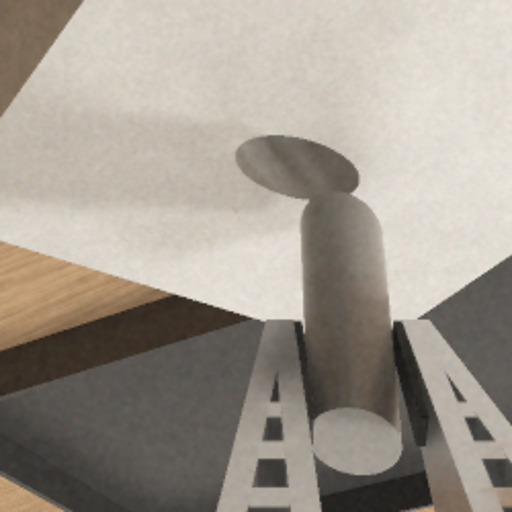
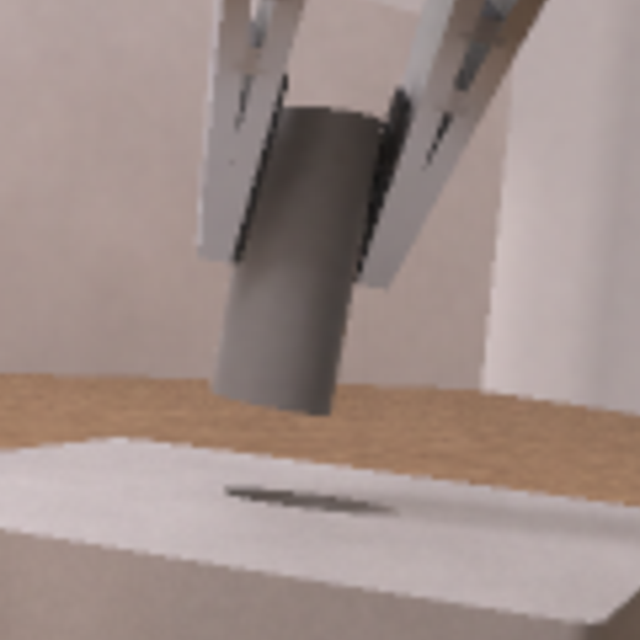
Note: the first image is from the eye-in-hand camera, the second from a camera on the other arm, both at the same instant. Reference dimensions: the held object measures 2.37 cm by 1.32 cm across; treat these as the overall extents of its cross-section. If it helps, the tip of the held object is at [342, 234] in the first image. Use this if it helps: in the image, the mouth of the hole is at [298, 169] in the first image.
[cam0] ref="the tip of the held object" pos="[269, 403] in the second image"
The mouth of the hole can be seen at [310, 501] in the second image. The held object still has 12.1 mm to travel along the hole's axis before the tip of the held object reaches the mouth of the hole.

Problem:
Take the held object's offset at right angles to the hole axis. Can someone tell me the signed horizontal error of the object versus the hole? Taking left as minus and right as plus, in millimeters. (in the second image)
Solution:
-6.5 mm
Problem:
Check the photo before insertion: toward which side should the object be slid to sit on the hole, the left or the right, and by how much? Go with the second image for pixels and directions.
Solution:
The right, 6.5 mm
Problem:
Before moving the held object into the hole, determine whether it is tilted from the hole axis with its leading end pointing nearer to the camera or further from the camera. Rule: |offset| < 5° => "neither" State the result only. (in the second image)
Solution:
neither
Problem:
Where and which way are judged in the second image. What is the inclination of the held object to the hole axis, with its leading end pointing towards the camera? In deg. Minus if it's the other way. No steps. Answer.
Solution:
1
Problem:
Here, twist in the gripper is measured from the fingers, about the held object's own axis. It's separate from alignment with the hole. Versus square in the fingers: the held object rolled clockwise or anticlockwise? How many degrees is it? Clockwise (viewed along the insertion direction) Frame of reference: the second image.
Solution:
Anticlockwise, 16°
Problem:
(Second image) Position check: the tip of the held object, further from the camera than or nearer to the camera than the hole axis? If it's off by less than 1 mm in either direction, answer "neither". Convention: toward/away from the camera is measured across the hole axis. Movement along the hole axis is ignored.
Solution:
Further
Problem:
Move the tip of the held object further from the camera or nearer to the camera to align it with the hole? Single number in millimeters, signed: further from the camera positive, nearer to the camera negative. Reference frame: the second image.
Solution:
-1.4
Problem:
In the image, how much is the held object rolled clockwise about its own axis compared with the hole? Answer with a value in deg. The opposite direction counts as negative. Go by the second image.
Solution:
39
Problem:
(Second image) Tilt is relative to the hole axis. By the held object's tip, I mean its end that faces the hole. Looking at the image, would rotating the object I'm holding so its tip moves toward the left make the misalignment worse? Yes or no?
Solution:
Yes
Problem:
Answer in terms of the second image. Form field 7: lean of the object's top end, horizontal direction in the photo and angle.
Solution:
Right, 4°
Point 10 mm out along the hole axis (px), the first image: [305, 216]
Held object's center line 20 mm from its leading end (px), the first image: [348, 339]
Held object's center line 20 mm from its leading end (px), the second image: [295, 250]
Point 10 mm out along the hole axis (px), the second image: [317, 424]
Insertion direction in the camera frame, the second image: [-0.10, 0.98, 0.16]
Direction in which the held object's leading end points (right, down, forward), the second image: [-0.18, 0.98, 0.13]
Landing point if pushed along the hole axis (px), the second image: [261, 495]
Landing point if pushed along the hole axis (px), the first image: [333, 177]
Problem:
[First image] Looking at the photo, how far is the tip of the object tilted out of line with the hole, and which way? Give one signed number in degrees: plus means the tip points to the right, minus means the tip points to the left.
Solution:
5°
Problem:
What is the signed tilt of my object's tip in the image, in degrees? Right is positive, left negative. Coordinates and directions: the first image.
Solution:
5°
